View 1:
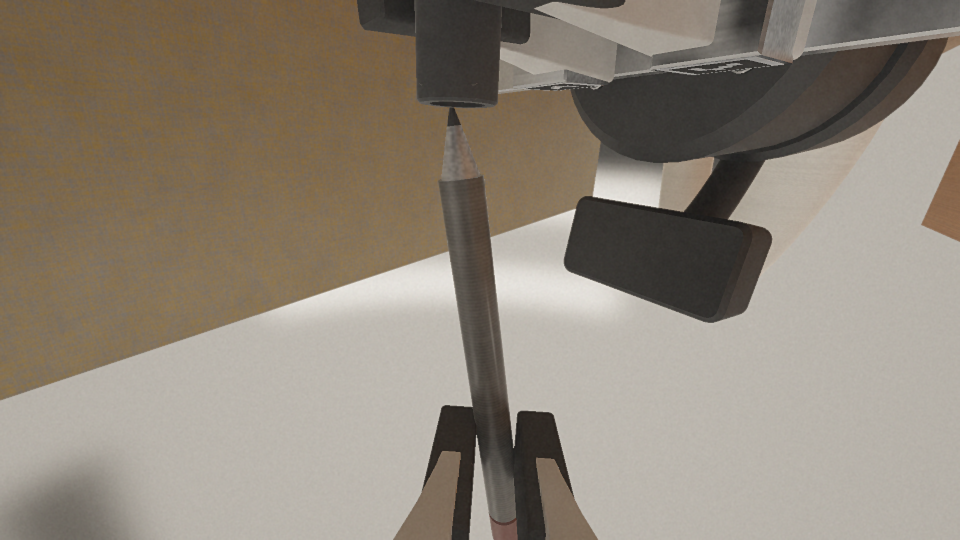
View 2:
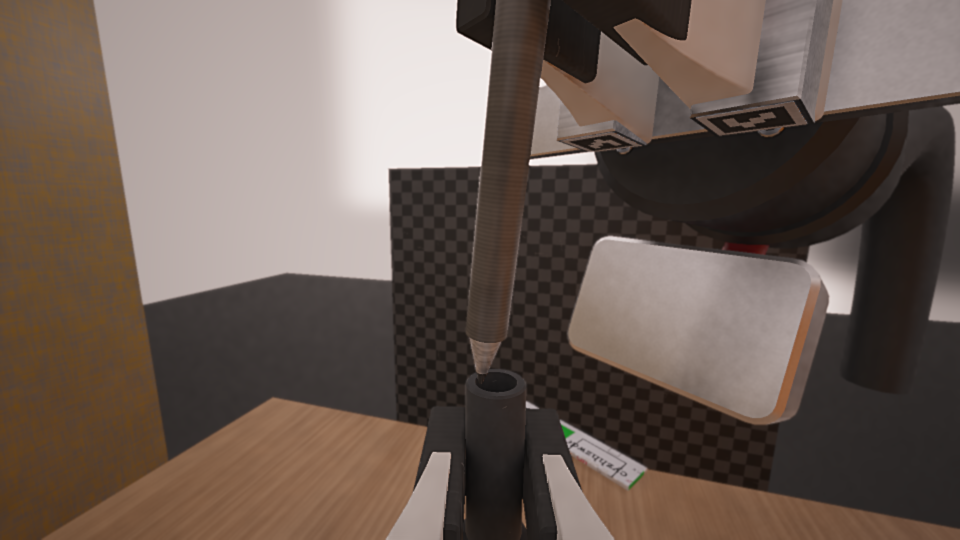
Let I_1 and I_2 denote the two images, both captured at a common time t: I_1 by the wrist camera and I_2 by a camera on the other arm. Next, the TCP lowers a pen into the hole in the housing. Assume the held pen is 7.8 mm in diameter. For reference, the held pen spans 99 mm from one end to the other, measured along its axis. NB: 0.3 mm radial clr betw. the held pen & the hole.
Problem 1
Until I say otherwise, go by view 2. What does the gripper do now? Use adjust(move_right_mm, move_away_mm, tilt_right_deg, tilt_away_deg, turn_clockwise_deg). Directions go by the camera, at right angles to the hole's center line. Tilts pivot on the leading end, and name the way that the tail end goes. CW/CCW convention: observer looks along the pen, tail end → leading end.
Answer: adjust(3.0, 1.1, -5, 7, 0)
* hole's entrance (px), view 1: (457, 104)
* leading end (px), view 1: (451, 107)
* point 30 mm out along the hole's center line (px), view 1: (455, 289)
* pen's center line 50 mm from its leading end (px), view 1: (486, 372)
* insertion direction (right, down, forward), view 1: [0.03, -0.94, -0.34]
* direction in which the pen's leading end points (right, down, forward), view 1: [-0.12, -0.93, -0.34]
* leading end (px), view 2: (480, 382)
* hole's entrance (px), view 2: (496, 381)
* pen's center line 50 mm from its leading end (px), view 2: (511, 103)
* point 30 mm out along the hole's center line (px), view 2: (498, 228)
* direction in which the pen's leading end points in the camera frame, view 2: [-0.10, 0.95, 0.30]
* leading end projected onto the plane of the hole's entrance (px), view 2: (480, 383)
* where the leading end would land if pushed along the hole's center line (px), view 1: (451, 106)
